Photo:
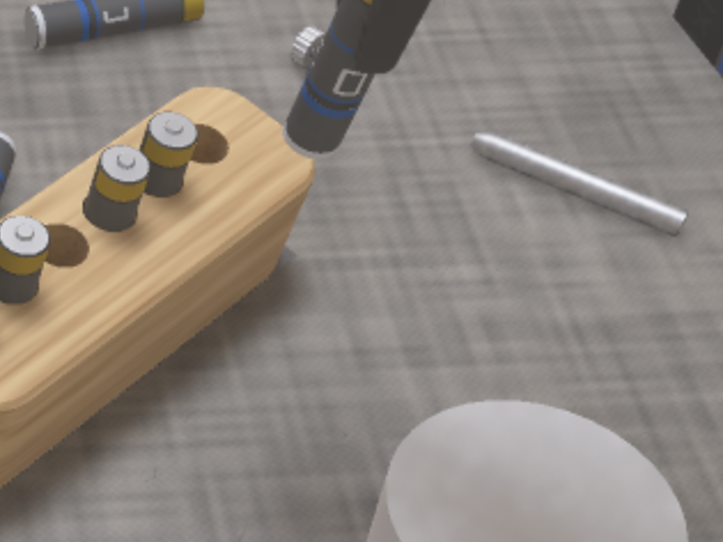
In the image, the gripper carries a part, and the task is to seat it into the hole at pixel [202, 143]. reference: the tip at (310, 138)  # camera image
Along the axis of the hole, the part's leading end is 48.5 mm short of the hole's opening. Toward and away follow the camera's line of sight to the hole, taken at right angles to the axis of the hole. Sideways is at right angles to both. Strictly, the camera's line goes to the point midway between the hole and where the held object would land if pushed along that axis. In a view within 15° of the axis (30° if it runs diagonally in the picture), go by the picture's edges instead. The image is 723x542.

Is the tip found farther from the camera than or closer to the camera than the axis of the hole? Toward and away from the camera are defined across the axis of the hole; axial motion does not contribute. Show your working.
Tip at (310, 138), hole at (202, 143)
Gap along the axis ≈ 48.5 mm
Pushed straight in, it lands at (240, 302)
Its miss has a component of 135.2 px closer to the camera
Scale that way ≈ 3.59 px/mm
Offset = 135.2 / 3.59 = 37.7 mm
So: closer

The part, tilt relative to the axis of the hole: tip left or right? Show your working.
Tip at (310, 138)
20 mm back along its center line: (346, 62)
If it were straight, that would be at (343, 59)
The difference has a component of 3.5 px right
At about 5.92 px/mm, that's 3.5 / 5.92 = 0.6 mm
Its back end leans asin(0.6 / 20) = 2° that way, so its tip points left
So: left

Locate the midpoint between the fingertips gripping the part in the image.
(362, 41)

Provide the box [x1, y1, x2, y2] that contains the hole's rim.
[175, 123, 229, 164]

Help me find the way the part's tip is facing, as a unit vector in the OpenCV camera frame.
[-0.13, 0.58, 0.80]
